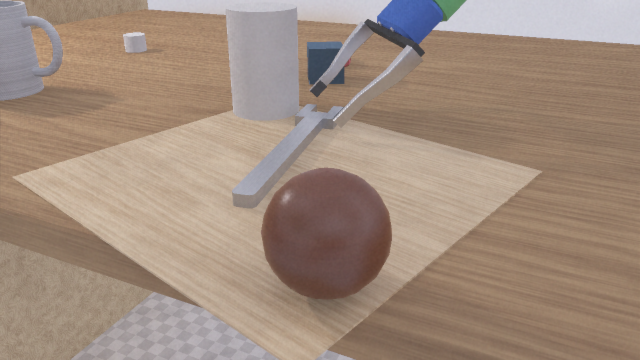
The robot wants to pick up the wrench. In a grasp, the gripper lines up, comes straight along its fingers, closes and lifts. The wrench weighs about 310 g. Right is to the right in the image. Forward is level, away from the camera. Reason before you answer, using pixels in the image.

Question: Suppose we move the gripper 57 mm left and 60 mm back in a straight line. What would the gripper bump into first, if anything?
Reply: Path of the gripper's tip: (323, 107) to (257, 129)
Height above the table: 15 mm to 15 mm
After 16 mm, a finger hits the cylinder at (298, 93).
Answer: The cylinder
